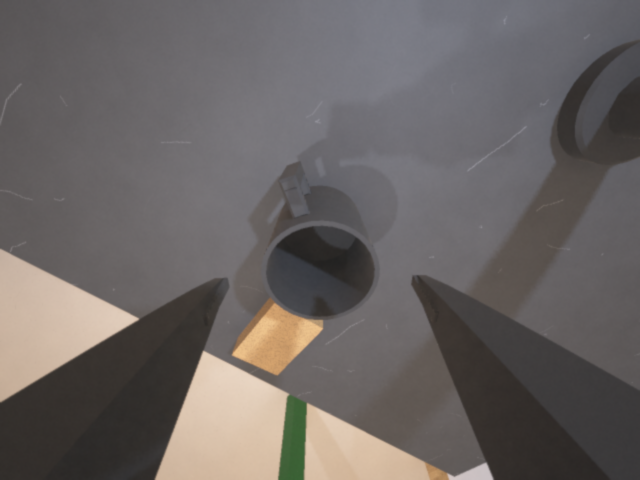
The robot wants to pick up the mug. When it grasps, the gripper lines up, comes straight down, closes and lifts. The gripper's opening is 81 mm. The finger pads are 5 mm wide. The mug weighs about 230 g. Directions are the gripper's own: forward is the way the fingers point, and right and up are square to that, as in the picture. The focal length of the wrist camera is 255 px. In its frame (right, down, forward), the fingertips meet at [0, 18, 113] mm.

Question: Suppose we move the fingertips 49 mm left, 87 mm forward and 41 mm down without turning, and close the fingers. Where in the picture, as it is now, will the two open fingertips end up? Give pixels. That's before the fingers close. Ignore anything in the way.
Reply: [210, 261] and [309, 259]

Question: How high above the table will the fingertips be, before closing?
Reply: 58 mm

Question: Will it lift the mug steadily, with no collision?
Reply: Yes.

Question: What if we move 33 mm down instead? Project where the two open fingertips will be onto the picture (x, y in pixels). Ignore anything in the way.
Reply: [240, 336] and [401, 334]

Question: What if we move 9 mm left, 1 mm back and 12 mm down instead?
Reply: [213, 304] and [389, 301]

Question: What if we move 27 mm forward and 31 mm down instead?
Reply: [252, 298] and [388, 296]

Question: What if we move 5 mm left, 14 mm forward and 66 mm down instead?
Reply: [246, 357] and [378, 355]

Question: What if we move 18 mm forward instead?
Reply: [240, 260] and [399, 258]

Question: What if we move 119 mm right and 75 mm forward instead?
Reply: [429, 216] and [543, 215]

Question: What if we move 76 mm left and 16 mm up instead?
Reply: [38, 252] and [233, 249]
